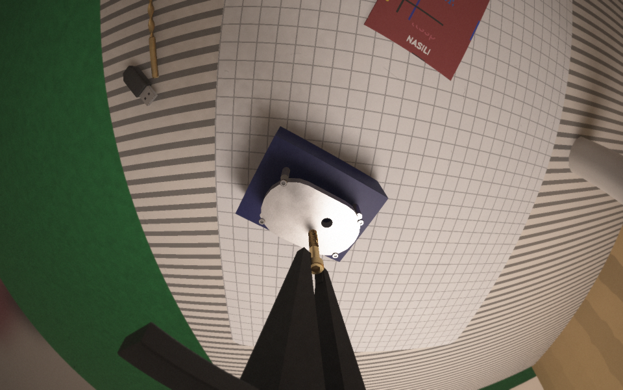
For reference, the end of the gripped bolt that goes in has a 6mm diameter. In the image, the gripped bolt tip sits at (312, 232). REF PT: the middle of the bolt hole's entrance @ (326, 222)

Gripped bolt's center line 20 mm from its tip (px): (314, 252)
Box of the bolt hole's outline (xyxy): [321, 217, 332, 227]
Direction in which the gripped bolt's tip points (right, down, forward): [-0.04, -0.44, 0.90]
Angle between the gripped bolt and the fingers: 3°
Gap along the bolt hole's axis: 0.3 mm
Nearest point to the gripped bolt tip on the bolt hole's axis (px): (326, 223)
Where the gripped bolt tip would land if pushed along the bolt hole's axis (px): (312, 232)
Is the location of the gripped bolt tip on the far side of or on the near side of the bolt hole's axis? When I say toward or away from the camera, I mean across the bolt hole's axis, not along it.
Far side
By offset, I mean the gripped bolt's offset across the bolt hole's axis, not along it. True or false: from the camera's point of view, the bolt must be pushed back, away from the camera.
False
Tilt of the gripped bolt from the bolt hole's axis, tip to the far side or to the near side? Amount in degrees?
1° to the near side
